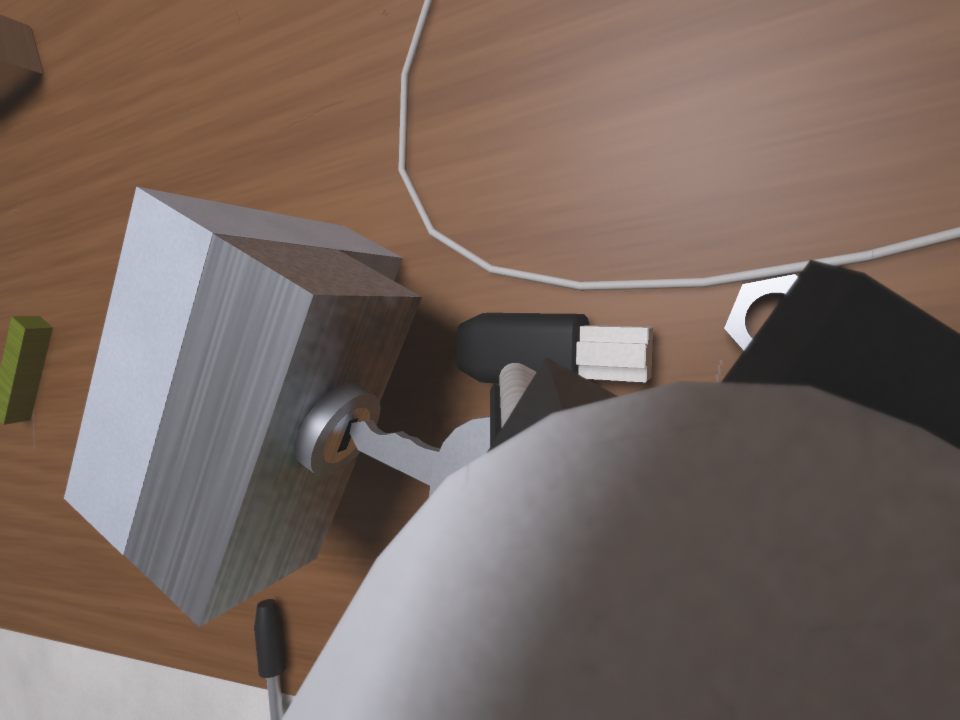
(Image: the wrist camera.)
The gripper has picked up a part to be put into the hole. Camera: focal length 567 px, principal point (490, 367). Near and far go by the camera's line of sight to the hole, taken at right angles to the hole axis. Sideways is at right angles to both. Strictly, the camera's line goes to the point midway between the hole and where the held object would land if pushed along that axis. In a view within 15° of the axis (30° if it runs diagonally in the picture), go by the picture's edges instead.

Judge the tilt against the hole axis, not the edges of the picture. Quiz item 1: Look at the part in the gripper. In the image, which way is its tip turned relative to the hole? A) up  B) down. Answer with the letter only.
B

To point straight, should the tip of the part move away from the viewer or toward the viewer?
toward

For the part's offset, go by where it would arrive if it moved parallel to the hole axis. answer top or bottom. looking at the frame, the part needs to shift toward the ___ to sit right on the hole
bottom
